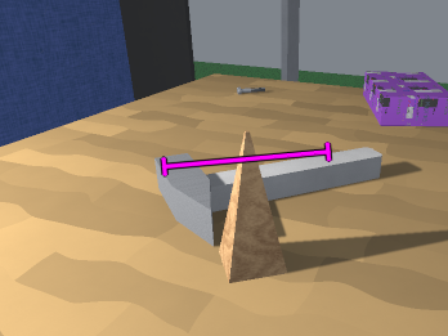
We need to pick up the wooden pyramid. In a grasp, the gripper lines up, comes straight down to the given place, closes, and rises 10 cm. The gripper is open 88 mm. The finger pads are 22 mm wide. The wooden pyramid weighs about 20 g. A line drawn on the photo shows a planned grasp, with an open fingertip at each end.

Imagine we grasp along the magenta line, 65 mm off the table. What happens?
It's held firmly, and lifts cleanly.
